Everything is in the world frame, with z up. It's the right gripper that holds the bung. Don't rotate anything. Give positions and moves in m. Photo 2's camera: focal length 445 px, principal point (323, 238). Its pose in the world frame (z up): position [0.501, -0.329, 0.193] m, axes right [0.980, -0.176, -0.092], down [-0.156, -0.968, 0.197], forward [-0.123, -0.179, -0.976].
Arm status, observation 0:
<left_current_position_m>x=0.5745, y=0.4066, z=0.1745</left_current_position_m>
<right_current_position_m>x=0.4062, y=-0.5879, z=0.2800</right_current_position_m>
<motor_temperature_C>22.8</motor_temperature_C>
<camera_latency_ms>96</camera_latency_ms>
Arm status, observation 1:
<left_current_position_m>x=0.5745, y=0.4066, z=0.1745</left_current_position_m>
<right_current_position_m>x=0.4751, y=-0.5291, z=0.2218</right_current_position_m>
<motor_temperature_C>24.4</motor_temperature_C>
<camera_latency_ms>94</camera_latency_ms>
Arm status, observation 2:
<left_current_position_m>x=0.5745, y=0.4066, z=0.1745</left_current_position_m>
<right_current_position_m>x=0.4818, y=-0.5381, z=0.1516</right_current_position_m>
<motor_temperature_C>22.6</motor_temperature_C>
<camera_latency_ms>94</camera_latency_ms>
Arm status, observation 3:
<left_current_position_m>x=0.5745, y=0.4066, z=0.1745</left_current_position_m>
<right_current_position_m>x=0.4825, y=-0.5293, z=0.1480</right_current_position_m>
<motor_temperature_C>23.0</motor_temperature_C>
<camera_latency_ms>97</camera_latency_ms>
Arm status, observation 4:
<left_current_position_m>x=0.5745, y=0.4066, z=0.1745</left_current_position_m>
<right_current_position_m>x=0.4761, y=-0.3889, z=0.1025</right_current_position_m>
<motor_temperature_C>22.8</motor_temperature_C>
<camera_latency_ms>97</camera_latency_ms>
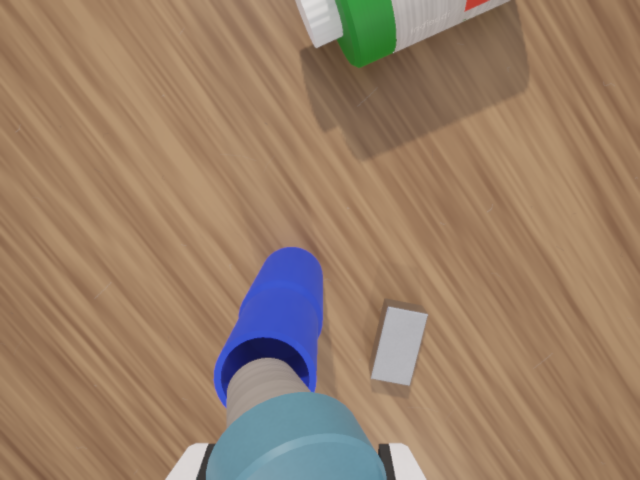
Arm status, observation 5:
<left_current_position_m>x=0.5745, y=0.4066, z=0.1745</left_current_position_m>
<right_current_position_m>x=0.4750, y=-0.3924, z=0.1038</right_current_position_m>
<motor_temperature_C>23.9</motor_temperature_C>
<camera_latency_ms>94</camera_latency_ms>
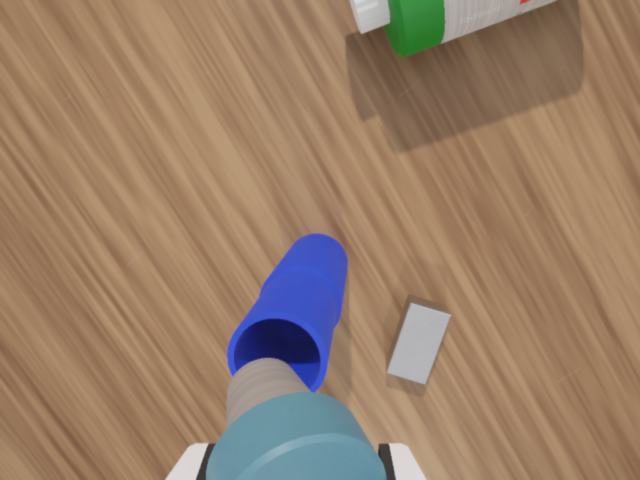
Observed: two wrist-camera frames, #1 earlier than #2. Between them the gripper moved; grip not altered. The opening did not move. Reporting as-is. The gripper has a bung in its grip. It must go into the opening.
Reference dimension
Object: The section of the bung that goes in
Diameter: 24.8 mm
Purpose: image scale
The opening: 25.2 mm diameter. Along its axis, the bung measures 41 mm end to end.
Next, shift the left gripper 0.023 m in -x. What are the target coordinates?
x=0.5515, y=0.4066, z=0.1745
